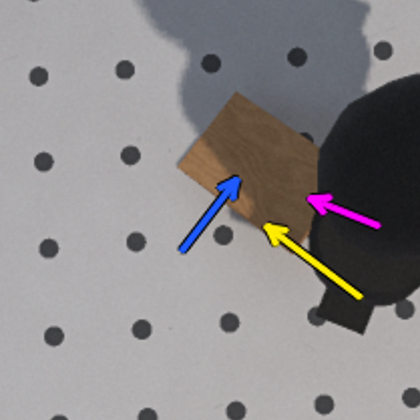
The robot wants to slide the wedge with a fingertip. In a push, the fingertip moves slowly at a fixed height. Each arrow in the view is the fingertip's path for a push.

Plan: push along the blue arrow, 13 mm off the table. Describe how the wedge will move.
It slides, and turns clockwise by about 20° (seen from above).

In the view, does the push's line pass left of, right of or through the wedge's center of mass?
Left of it

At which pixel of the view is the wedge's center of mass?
[280, 182]

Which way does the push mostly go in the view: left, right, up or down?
up

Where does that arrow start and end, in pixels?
From [182, 249] to [236, 180]
